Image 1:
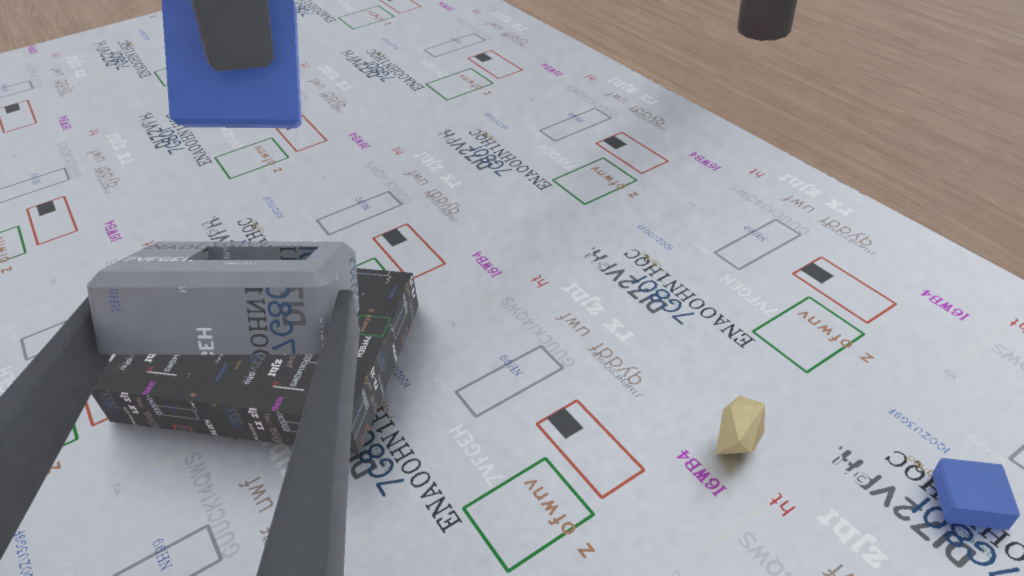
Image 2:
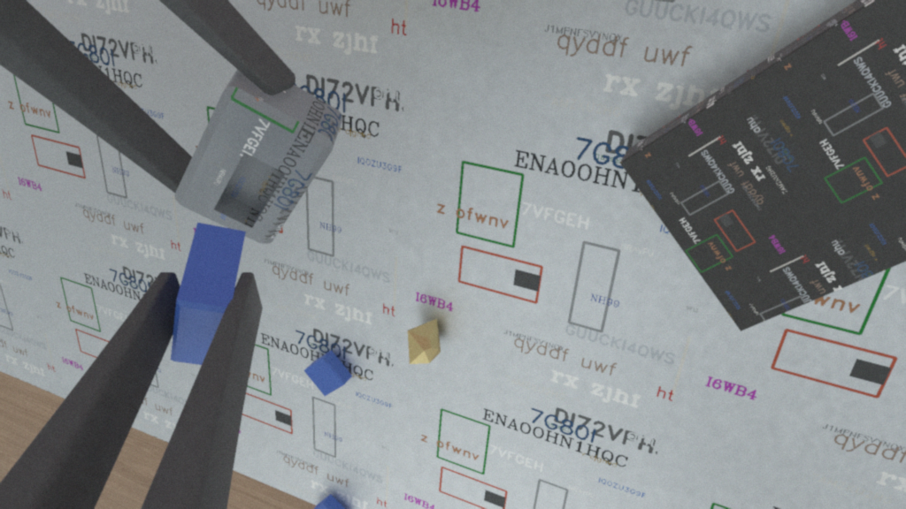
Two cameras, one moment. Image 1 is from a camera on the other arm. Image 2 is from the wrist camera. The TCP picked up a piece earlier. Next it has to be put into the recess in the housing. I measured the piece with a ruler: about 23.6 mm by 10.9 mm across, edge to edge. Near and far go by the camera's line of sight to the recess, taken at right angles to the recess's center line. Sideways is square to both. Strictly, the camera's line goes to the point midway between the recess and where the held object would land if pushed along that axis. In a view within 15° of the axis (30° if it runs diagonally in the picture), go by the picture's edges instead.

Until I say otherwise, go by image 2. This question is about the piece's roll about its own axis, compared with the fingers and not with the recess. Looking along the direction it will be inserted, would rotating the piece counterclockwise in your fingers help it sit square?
Yes
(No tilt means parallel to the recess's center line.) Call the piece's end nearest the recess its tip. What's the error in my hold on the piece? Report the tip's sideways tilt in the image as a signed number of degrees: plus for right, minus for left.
-9°
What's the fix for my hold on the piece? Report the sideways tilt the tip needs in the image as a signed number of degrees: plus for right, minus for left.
9°
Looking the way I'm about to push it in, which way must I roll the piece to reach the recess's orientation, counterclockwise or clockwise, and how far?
Clockwise, 13°.
